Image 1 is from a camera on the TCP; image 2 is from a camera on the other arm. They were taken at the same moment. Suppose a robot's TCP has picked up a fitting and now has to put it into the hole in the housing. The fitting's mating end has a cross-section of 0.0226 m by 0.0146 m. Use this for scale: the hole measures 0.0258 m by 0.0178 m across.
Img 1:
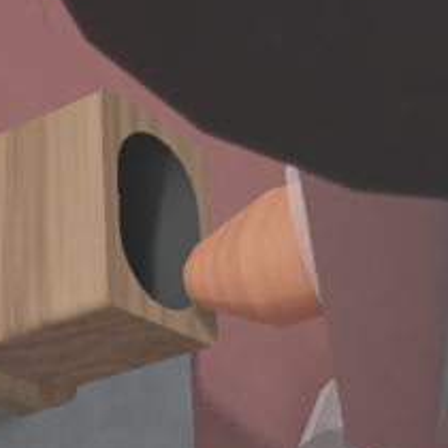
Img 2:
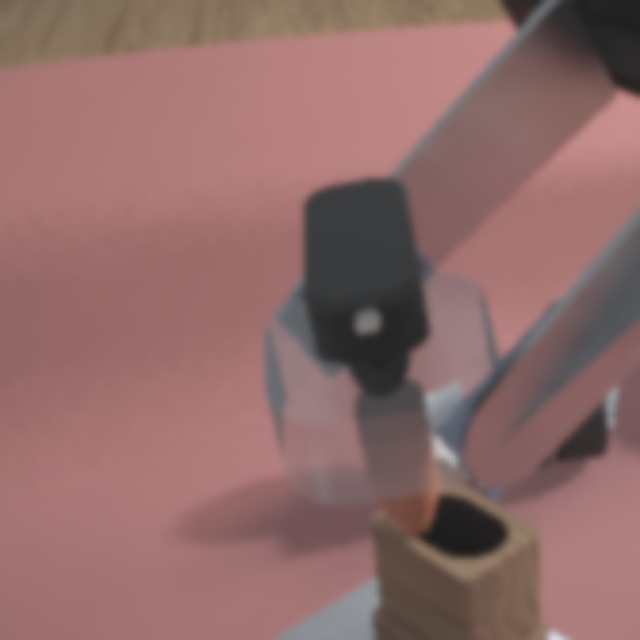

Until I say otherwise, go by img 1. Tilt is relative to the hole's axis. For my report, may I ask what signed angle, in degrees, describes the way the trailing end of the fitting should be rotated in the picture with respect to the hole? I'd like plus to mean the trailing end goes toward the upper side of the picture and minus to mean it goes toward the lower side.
+4°
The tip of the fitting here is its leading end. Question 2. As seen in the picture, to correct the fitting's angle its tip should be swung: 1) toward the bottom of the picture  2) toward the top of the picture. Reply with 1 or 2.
1
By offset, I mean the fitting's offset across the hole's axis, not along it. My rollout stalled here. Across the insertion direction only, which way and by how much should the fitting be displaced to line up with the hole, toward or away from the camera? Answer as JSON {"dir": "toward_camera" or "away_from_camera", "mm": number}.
{"dir": "toward_camera", "mm": 2}
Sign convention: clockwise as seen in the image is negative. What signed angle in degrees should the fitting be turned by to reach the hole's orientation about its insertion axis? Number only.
37
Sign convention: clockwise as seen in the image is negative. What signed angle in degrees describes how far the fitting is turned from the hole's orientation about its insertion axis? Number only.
-37
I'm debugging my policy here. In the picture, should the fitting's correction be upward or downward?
Upward
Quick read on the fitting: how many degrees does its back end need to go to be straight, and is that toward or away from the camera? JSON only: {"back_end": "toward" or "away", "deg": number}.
{"back_end": "toward", "deg": 5}
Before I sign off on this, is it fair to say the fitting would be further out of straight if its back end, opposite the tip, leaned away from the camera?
Yes
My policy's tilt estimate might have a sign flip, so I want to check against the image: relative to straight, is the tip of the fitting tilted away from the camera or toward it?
The tip is tilted toward the camera.
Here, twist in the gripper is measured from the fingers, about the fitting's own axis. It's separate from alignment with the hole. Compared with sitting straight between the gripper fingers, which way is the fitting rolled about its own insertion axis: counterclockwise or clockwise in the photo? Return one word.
clockwise
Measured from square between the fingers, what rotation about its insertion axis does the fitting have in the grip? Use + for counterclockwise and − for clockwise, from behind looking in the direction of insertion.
-31°
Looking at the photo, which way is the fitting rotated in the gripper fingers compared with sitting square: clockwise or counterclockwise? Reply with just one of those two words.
clockwise
